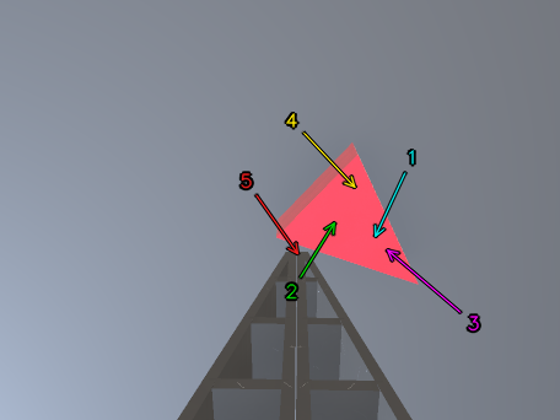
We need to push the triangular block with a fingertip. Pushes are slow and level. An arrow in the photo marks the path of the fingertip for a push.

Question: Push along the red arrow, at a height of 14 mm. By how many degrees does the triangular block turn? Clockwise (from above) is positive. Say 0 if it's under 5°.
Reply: -30
